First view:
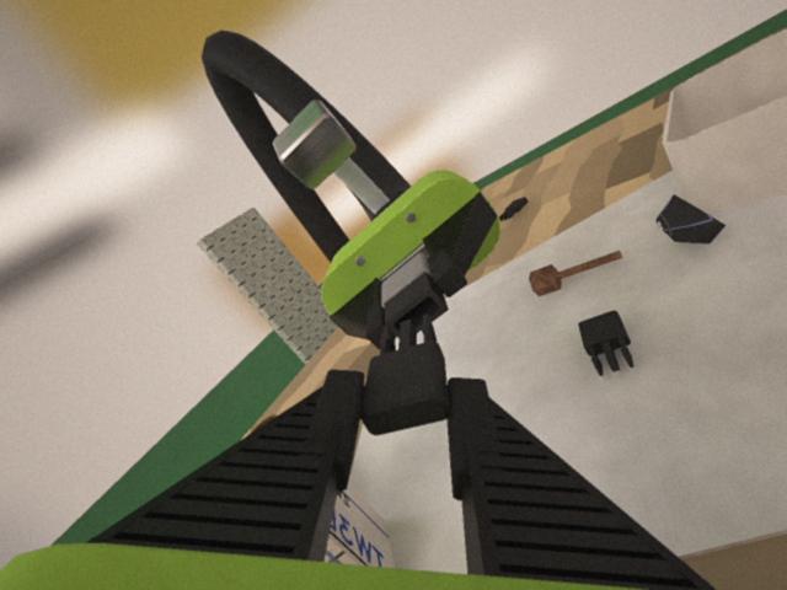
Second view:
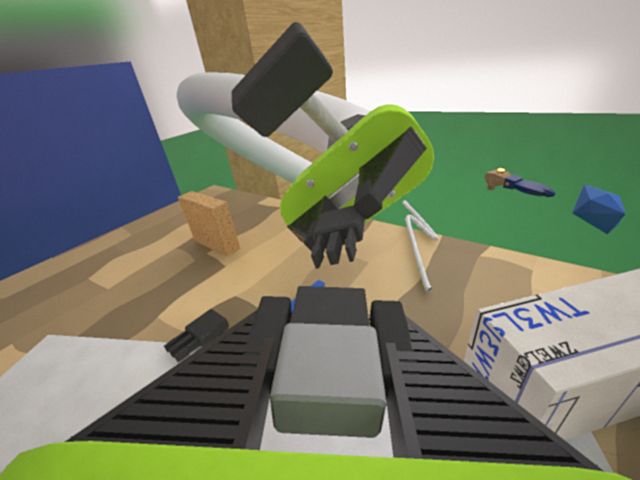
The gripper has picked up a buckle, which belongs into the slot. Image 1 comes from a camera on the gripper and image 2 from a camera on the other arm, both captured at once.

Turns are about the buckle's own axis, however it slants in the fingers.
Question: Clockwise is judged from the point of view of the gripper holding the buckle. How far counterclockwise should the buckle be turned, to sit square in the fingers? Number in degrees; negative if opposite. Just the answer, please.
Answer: -23

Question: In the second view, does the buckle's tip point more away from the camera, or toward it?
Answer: toward

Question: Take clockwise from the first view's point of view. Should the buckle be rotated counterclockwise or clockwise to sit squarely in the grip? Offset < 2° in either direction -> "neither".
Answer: clockwise
